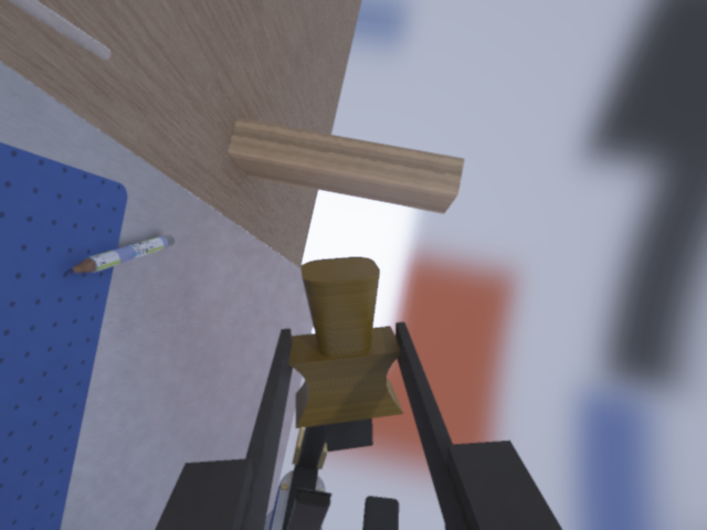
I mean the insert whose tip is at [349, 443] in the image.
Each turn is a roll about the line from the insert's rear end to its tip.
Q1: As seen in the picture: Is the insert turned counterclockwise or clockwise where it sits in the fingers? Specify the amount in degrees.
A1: Counterclockwise, 6°

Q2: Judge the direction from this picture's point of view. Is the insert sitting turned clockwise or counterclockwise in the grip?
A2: Counterclockwise

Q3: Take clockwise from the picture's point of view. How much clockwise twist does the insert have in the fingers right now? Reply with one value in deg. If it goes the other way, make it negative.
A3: -6

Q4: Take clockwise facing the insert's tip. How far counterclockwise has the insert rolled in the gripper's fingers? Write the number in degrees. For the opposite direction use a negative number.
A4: -6
